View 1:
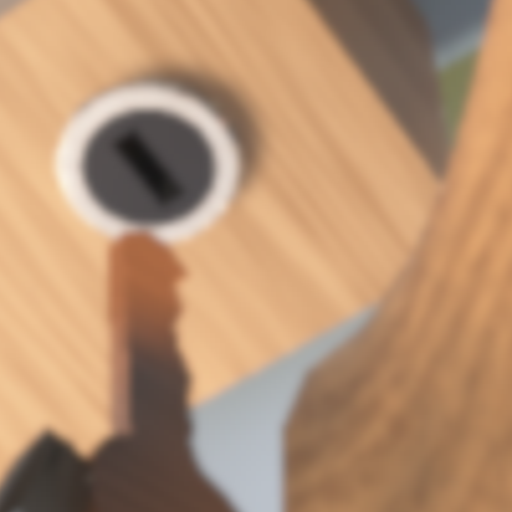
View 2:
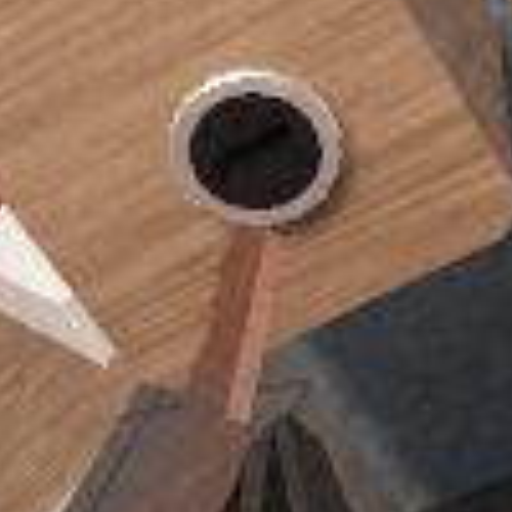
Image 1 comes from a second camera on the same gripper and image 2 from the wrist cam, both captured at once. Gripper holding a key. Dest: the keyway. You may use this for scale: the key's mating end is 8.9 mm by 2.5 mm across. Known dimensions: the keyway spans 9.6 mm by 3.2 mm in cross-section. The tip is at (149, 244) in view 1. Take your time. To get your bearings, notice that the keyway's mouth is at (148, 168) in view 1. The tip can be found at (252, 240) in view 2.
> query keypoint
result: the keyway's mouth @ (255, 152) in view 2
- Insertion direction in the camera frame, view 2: [-0.04, -0.61, 0.79]
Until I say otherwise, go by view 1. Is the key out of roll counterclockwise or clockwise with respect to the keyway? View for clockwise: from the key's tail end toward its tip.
Counterclockwise
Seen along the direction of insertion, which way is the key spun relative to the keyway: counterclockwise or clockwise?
It's spun counterclockwise.
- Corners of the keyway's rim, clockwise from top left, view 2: (211, 160), (284, 122), (299, 144), (226, 182)
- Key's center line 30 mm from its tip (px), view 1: (159, 442)
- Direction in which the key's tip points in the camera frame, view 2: [0.04, -0.66, 0.75]
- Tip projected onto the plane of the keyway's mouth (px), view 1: (158, 162)
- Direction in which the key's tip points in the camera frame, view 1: [-0.15, -0.66, 0.73]
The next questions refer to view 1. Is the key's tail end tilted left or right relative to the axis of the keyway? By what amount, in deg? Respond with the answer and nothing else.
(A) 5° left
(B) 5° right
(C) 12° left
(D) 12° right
B
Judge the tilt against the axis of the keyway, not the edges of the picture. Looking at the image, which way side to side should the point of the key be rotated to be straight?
Right
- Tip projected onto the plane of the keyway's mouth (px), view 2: (261, 161)
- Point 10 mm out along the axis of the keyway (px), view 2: (249, 196)
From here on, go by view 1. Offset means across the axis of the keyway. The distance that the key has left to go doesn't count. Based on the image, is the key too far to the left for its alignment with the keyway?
No
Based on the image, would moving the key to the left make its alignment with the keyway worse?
No
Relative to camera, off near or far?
Near
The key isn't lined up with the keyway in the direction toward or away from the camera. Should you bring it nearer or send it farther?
Farther
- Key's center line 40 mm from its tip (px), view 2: (190, 504)
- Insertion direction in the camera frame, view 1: [-0.08, -0.61, 0.79]
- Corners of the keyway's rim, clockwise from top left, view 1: (110, 143), (134, 128), (186, 192), (162, 207)
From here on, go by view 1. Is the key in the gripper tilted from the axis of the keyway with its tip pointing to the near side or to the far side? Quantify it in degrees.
Near side, 4°
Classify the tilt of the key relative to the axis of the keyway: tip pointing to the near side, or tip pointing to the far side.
Near side
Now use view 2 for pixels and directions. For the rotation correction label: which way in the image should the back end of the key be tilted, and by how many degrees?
Right, 4°
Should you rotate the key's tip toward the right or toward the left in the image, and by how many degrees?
Toward the left, 4°
